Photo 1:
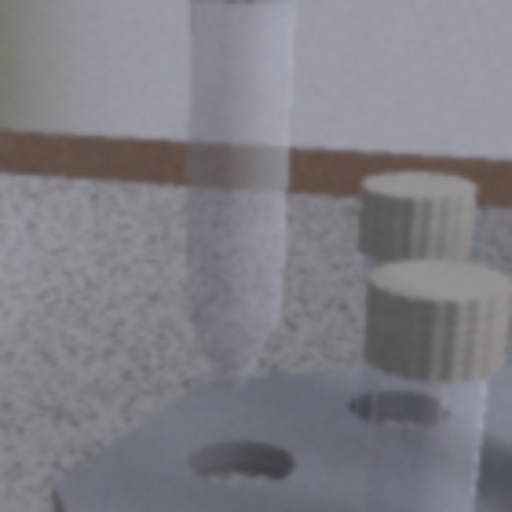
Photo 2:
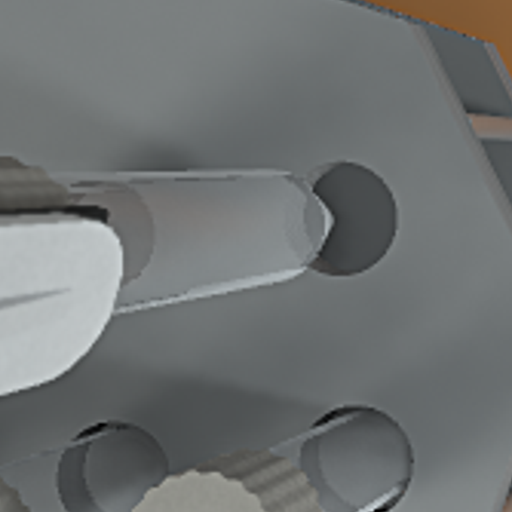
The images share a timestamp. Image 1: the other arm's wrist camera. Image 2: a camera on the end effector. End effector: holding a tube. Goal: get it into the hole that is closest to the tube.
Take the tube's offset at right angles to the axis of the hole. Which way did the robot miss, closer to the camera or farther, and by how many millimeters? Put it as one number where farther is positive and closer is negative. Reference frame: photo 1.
+2.5 mm
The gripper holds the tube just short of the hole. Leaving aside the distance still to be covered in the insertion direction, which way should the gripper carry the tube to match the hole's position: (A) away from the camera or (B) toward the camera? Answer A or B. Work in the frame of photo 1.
B
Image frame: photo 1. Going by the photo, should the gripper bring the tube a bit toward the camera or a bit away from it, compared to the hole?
A bit toward the camera, 2.5 mm.
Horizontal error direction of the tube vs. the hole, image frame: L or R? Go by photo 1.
L
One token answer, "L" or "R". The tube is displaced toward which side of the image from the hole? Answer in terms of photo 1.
L
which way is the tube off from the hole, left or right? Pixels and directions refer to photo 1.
left
